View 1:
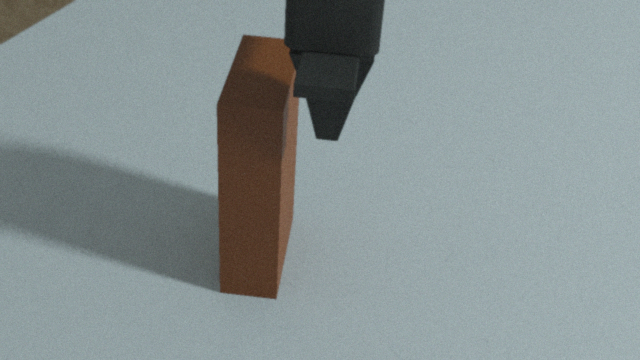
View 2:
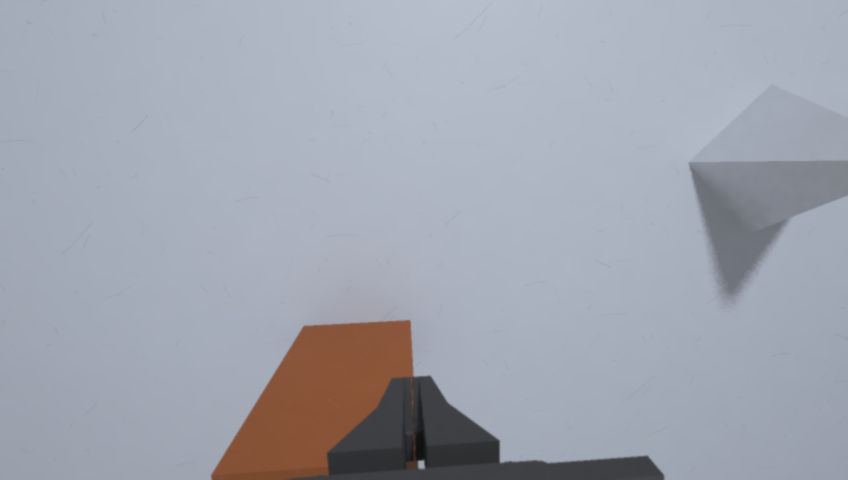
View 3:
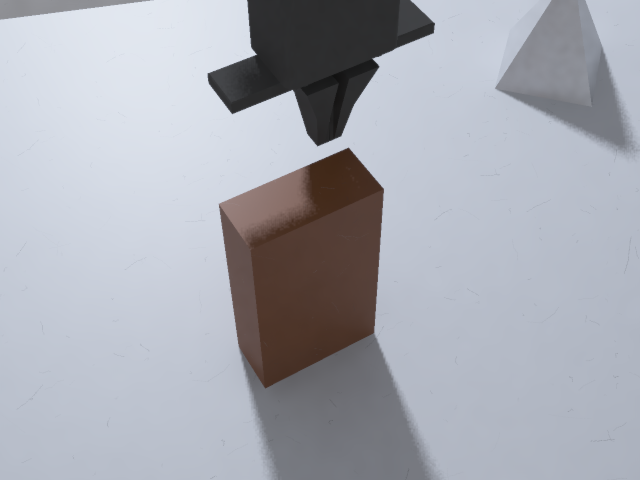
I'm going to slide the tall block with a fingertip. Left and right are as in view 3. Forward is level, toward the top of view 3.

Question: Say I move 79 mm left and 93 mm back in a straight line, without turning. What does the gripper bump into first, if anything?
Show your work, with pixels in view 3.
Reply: Path of the gripper's tip: (324, 136) to (115, 313)
Height above the table: 98 mm to 98 mm
After 37 mm, a finger hits the tall block at (289, 173).
Answer: The tall block
